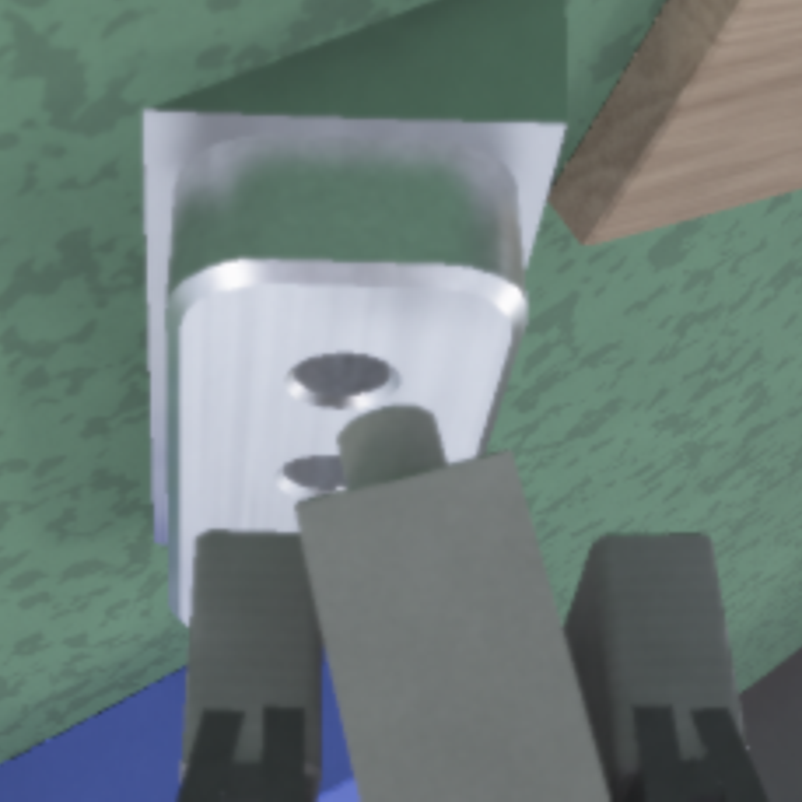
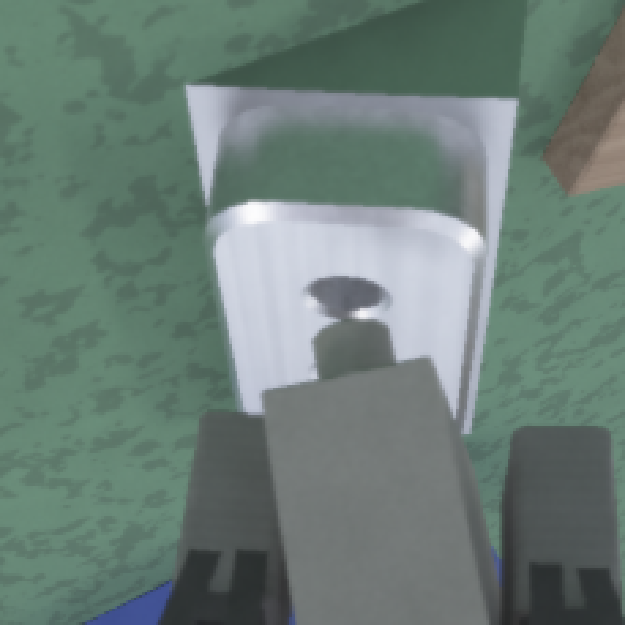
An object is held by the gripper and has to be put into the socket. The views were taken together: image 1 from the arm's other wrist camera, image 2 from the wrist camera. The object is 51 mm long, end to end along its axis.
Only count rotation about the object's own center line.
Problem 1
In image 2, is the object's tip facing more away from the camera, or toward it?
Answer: away
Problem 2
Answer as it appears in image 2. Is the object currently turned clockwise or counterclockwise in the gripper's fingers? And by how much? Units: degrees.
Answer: counterclockwise, 9°
